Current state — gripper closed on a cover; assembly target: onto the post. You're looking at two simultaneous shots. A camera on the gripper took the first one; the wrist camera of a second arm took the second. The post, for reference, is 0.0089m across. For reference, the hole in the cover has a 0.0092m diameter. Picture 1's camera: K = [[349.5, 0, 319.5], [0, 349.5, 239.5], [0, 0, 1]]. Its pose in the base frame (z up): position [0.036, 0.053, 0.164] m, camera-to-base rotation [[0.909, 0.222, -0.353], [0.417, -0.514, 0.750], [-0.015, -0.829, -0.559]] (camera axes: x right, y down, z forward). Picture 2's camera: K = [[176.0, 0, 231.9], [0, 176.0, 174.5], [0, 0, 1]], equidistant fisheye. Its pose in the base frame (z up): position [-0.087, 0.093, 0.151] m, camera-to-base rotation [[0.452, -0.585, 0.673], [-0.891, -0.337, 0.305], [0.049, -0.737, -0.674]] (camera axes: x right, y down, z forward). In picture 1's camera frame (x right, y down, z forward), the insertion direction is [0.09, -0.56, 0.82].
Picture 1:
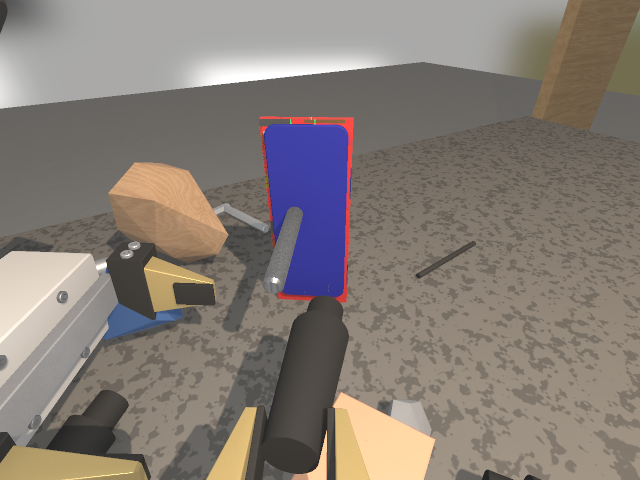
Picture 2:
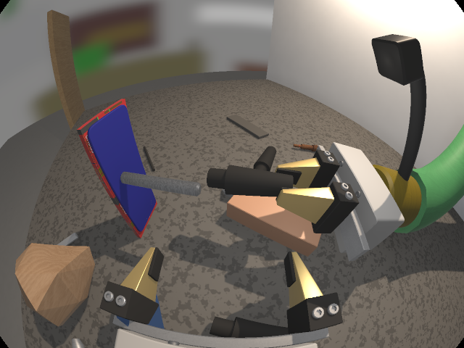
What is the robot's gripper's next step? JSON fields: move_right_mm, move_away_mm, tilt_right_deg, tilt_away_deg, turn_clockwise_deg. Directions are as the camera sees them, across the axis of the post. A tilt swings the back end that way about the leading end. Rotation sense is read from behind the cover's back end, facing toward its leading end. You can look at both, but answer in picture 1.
{"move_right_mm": -23.2, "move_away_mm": -5.0, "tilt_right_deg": 6, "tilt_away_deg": 5, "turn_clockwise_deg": 0}
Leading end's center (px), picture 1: (325, 309)
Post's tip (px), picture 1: (272, 287)
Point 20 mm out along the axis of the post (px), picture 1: (261, 325)
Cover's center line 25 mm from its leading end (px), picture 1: (314, 354)
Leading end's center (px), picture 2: (209, 177)
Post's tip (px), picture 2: (200, 189)
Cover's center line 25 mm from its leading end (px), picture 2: (242, 181)
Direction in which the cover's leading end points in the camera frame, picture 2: [-0.98, -0.10, 0.19]
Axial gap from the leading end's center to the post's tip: 1.1 mm
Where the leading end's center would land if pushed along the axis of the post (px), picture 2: (208, 177)
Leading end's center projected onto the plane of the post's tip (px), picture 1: (326, 307)
